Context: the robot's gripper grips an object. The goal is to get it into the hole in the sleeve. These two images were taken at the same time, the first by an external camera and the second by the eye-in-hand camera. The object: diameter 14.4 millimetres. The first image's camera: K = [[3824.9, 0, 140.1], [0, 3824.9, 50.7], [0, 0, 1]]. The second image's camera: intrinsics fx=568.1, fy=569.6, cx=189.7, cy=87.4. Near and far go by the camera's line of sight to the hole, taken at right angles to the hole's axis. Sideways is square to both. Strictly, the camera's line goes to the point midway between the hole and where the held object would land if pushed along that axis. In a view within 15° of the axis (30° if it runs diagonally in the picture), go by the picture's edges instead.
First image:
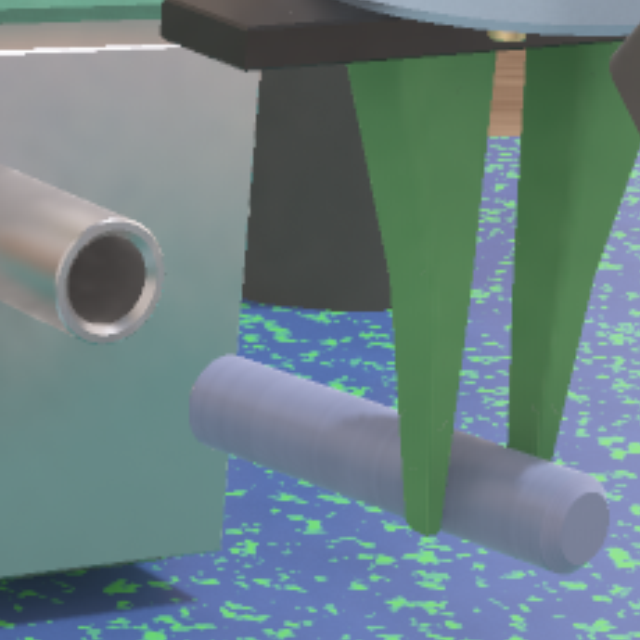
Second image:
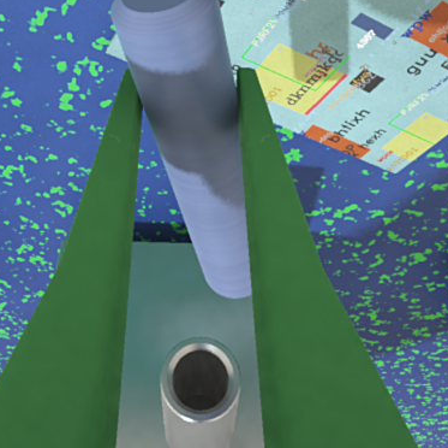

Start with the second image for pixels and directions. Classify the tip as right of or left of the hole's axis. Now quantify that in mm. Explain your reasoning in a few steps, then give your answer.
Tip at (238, 270), hole at (200, 377)
Gap along the axis ≈ 42.5 mm
Pushed straight in, it lands at (228, 350)
Its miss has a component of 26.3 px right
Scale that way ≈ 3.81 px/mm
Offset = 26.3 / 3.81 = 6.9 mm
Answer: Right, 6.9 mm

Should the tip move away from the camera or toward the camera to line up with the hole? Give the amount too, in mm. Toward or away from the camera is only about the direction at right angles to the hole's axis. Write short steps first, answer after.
The second image: tip at (238, 270), hole at (200, 377)
The first image: tip at (213, 398), hole at (111, 282)
Let g be the gap along the axis, d the offset away from the second image's camera, and s the offset to the right in the second image
s ≈ 6.9 mm
In the second image it looks 20.8 mm out along the axis: 0.33 g + 0.94 d - 0.06 s = 20.8
In the first image it looks 21.4 mm out along the axis: 0.58 g + 0.28 d - 0.77 s = 21.4
Solving: g = 42.3 mm, d = 7.7 mm
Answer: Toward, 7.7 mm

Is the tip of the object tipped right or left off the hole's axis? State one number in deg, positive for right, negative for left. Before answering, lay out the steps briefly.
Tip at (238, 270)
50 mm back along its center line: (194, 112)
If it were straight, that would be at (256, 109)
The difference has a component of 62.3 px left
At about 6.41 px/mm, that's 62.3 / 6.41 = 9.7 mm
Its rear end leans asin(9.7 / 50) = 11° that way, so its tip points right
Answer: 11
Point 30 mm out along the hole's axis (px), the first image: (213, 328)
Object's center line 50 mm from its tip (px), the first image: (459, 484)
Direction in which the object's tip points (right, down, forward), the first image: [-0.69, -0.18, 0.70]
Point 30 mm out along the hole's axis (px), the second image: (202, 327)
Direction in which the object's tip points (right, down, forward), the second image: [0.20, 0.71, 0.67]
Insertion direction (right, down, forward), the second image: [0.00, 0.72, 0.69]
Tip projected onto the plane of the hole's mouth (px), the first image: (68, 327)
